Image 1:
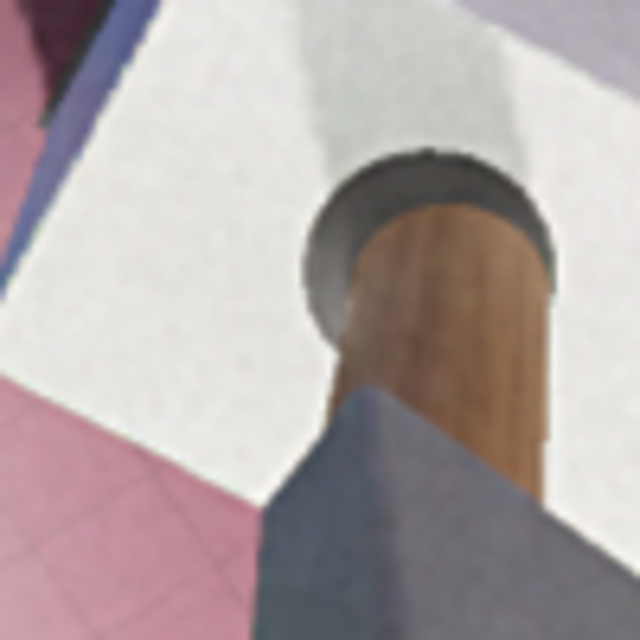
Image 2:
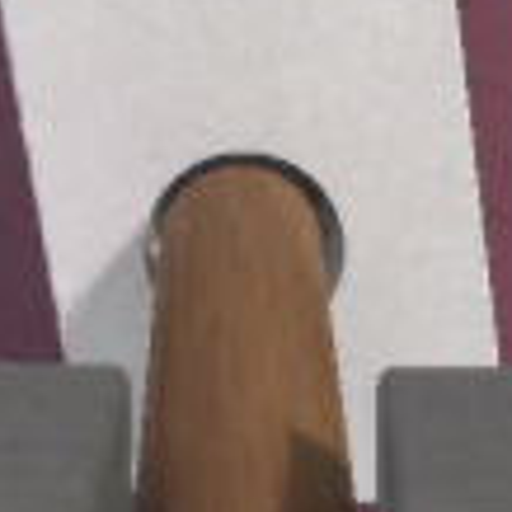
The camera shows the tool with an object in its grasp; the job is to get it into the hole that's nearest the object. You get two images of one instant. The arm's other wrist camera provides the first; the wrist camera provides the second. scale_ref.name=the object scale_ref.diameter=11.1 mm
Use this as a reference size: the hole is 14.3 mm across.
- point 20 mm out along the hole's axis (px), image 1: (435, 410)
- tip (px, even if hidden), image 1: (451, 291)
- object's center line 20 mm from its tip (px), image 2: (241, 333)
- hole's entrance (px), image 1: (429, 271)
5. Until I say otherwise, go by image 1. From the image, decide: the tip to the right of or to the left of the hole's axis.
right
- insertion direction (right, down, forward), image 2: [0.05, -0.33, 0.94]
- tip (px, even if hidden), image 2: (239, 237)
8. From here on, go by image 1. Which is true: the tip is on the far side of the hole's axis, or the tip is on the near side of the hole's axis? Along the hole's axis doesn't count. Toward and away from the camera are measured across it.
far side
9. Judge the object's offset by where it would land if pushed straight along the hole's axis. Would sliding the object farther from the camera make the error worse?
Yes
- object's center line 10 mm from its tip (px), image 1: (443, 359)
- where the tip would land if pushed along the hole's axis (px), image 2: (240, 232)
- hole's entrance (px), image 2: (244, 251)
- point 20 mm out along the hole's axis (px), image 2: (232, 333)
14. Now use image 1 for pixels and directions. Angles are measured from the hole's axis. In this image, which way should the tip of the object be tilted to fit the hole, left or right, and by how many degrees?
Left, 4 degrees
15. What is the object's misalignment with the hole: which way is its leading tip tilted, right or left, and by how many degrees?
Right, 4 degrees
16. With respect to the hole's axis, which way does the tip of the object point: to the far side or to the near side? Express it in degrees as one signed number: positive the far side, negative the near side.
0
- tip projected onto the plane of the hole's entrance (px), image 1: (450, 282)
